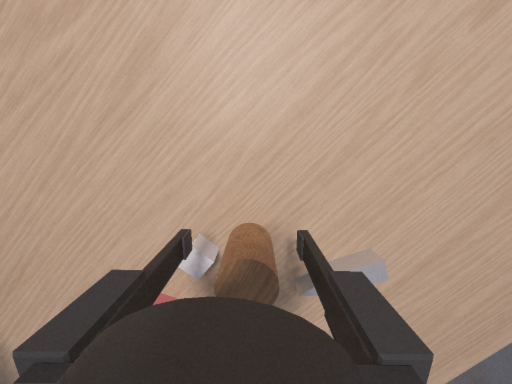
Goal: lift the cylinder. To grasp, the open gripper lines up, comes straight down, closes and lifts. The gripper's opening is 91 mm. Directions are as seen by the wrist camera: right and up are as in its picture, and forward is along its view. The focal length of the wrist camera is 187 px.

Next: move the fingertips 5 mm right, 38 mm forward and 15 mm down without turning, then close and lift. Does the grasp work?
Yes

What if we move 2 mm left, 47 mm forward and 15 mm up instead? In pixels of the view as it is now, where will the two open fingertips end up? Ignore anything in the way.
(204, 215) and (285, 215)

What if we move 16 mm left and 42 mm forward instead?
(190, 229) and (273, 230)

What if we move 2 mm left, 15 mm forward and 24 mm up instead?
(195, 209) and (291, 210)

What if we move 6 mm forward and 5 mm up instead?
(194, 232) and (295, 233)

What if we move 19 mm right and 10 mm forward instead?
(216, 236) and (314, 237)

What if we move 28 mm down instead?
(192, 271) and (296, 272)

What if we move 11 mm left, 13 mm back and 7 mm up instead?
(173, 234) and (286, 235)

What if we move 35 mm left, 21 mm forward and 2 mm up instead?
(163, 232) and (256, 232)
